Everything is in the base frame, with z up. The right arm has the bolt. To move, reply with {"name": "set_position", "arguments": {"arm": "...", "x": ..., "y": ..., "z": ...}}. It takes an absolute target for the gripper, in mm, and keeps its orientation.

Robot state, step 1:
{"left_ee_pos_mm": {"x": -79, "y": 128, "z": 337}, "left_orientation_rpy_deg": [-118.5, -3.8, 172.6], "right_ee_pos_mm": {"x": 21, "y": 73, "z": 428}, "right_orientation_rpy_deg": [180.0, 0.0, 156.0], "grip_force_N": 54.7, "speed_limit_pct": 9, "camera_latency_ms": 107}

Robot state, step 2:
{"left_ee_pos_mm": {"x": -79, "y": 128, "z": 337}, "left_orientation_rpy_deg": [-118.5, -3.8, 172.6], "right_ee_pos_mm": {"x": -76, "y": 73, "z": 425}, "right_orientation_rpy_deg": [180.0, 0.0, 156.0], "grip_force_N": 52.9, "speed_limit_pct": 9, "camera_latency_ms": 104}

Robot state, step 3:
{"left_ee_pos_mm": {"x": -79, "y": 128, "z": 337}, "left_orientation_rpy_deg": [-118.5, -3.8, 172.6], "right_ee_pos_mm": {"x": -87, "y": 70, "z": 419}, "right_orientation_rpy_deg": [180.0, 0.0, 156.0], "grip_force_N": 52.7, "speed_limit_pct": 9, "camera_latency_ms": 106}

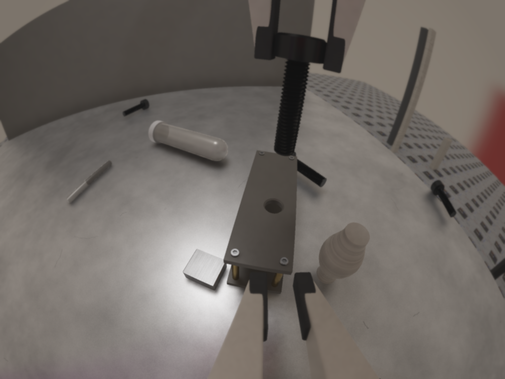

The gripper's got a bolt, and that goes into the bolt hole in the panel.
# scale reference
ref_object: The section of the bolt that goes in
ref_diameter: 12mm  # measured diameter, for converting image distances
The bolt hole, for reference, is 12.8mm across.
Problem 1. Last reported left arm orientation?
[-118.5, -3.8, 172.6]
